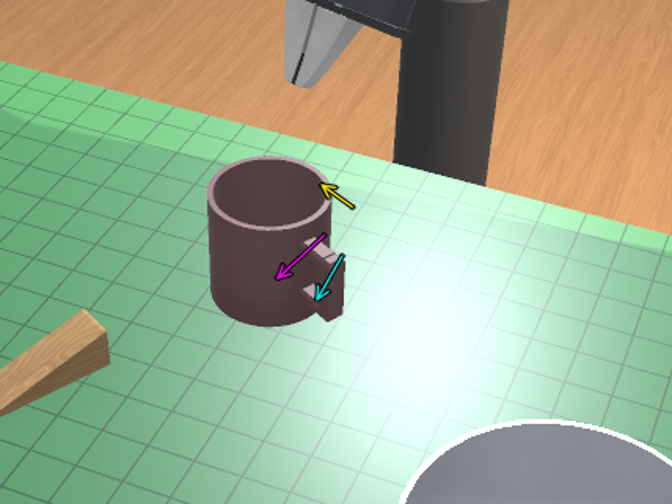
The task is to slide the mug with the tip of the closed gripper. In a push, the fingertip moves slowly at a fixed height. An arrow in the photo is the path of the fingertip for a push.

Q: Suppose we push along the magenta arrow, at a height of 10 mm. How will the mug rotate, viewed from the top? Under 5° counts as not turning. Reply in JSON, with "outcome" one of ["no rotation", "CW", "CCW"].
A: {"outcome": "no rotation"}
